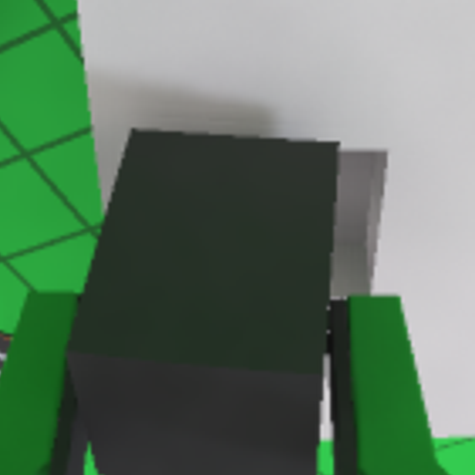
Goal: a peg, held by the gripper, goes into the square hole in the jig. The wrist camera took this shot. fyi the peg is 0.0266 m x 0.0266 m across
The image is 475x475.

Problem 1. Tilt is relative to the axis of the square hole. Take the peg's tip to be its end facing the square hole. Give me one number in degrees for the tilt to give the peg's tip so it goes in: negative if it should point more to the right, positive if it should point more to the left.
+5.3°
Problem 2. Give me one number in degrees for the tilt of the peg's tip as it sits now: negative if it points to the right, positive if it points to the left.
-5.3°
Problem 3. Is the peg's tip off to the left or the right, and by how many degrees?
The right, 5.3°
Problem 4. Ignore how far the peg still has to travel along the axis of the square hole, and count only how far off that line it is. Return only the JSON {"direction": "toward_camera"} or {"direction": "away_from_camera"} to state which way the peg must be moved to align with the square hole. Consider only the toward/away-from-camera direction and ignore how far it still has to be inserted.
{"direction": "away_from_camera"}
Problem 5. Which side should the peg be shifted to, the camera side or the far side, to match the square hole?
The far side, 6.8 mm.
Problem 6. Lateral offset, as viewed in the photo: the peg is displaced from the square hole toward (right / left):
Left
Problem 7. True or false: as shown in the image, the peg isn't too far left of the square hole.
False
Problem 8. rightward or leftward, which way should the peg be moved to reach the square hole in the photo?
rightward
